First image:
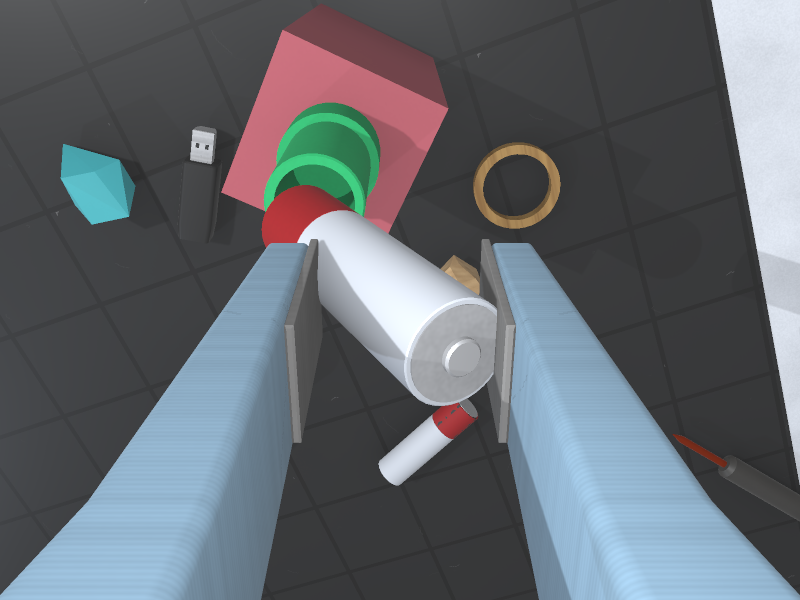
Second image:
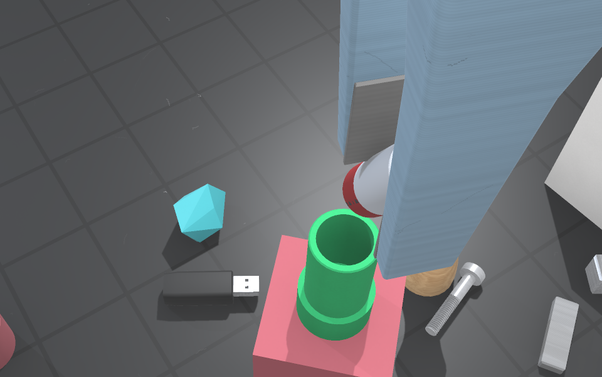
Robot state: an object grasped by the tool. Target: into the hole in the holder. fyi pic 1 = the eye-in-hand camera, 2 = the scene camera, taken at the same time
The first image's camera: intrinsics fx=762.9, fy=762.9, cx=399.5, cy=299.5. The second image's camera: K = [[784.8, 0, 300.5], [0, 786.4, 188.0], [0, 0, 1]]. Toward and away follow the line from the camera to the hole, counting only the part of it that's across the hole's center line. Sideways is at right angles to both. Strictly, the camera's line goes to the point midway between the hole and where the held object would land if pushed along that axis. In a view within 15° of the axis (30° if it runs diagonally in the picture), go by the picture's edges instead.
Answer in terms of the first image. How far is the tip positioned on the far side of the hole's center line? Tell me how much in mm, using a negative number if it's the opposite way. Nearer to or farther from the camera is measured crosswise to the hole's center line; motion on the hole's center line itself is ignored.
-4.1
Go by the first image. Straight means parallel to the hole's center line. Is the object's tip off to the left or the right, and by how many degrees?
The left, 27°
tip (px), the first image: (301, 225)
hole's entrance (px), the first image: (314, 204)
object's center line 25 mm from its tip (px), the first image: (365, 278)
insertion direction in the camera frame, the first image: [0.00, -0.42, 0.91]
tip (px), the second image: (369, 189)
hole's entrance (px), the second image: (345, 239)
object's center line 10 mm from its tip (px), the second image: (378, 186)
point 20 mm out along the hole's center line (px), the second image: (351, 201)
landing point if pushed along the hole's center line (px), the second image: (359, 238)
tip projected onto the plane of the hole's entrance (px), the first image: (316, 183)
